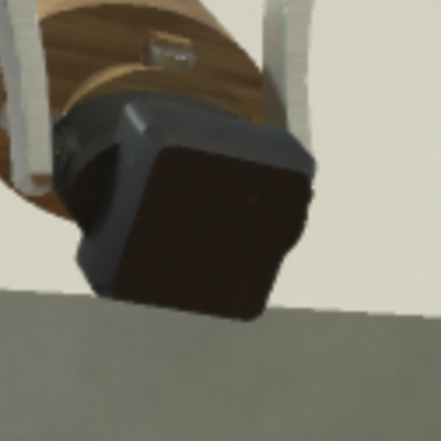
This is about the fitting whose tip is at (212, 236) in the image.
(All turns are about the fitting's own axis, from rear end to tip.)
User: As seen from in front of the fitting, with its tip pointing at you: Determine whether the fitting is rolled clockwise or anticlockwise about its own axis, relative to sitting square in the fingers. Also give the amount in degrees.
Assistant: 11.9° clockwise

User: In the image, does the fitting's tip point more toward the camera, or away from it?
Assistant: Toward

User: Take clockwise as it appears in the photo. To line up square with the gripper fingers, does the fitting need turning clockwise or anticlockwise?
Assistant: Anticlockwise
